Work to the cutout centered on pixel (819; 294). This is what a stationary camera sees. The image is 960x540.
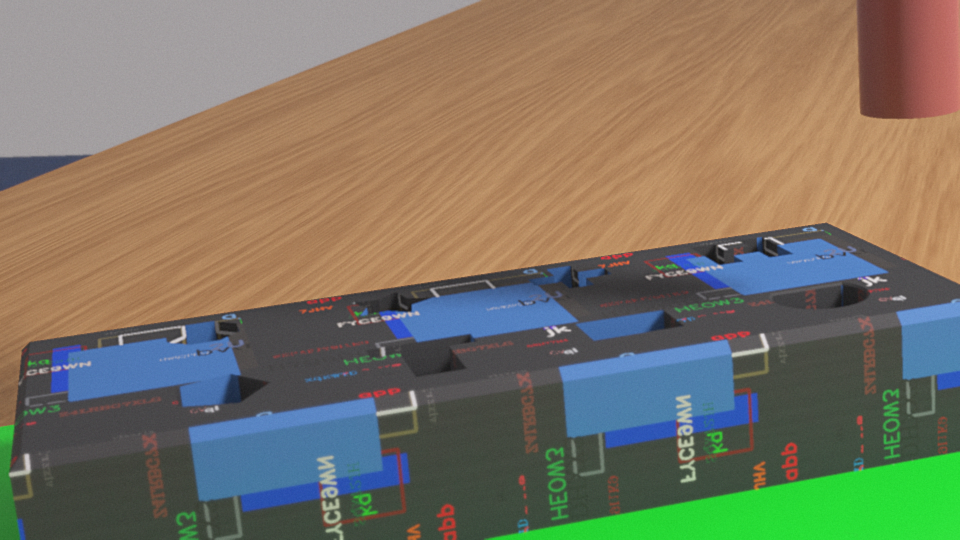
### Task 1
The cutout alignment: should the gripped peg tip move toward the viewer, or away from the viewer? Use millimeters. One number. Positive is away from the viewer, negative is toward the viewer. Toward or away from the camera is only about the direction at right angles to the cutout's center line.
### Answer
3.8
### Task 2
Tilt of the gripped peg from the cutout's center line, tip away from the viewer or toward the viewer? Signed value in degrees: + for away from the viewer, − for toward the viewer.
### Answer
0.1
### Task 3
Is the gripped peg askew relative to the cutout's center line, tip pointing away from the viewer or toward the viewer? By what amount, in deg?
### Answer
0.1° away
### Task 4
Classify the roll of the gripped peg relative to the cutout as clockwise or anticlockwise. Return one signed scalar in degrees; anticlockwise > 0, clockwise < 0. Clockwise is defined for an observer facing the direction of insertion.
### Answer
0.0
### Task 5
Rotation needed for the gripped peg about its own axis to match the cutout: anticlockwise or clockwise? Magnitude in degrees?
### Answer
0.0°
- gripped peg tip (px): (909, 109)
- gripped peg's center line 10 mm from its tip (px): (908, 51)
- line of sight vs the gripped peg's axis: 79.6°
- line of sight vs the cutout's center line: 73.5°
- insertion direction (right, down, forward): [0.09, 0.96, 0.26]
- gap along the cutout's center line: 33.5 mm
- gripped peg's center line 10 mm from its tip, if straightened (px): (908, 51)
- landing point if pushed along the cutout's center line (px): (913, 298)
